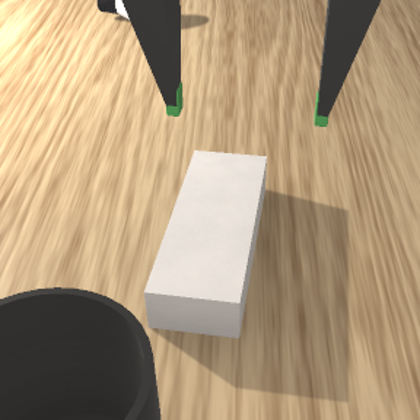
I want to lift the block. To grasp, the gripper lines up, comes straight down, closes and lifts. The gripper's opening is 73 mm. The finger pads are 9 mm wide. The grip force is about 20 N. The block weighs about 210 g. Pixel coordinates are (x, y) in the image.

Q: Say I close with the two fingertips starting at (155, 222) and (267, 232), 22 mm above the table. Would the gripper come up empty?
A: No.
